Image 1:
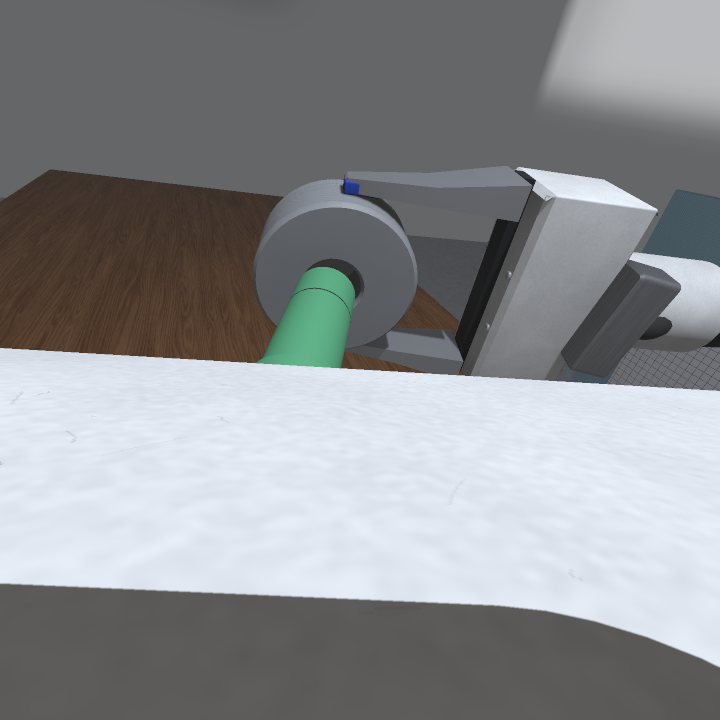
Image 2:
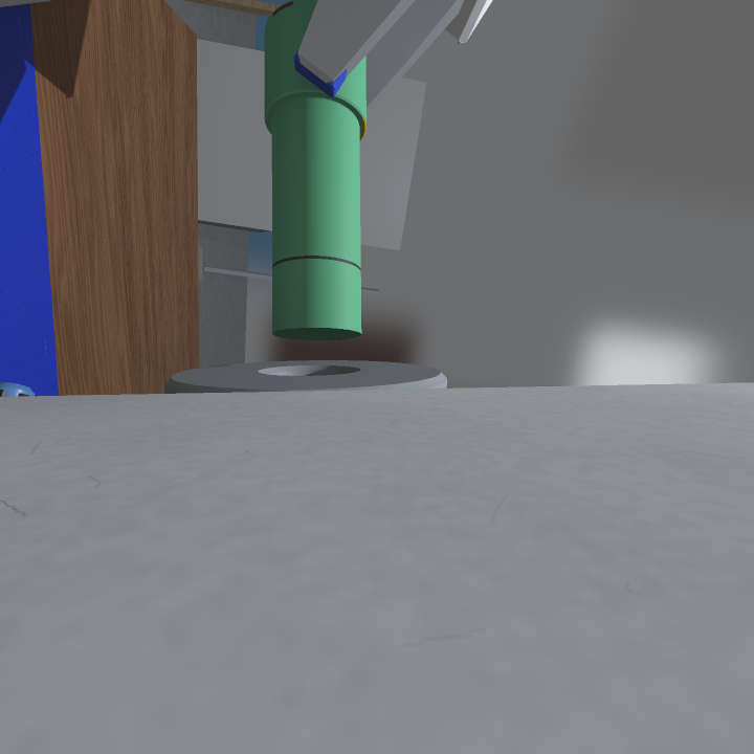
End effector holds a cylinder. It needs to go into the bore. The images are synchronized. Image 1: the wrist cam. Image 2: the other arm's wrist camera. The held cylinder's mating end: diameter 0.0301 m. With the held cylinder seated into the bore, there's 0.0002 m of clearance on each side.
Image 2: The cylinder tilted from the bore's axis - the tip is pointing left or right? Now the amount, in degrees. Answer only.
1° left

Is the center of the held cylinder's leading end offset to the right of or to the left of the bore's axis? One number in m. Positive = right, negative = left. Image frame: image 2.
+0.003

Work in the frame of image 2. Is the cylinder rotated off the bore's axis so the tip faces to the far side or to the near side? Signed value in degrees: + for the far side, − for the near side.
-9

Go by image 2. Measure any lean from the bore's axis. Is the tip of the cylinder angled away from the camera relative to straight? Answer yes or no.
no

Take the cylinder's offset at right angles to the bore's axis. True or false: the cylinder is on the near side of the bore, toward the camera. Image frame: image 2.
False

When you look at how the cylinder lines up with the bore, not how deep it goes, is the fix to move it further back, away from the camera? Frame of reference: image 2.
No
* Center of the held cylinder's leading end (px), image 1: (325, 294)
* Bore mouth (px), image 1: (332, 288)
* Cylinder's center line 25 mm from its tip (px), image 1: (316, 321)
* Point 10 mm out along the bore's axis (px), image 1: (333, 297)
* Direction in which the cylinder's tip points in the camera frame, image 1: [0.09, -0.61, 0.78]
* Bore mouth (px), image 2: (310, 369)
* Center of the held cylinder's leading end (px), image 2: (317, 334)
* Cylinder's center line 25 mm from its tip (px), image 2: (317, 262)
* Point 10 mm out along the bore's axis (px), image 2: (309, 339)
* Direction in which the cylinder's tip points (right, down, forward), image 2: [0.01, 1.00, -0.04]
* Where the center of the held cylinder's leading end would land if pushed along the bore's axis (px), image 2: (318, 368)
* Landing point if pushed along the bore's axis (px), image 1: (325, 283)

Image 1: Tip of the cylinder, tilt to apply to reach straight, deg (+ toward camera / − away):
2°

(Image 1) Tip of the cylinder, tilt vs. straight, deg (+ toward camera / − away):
-2°
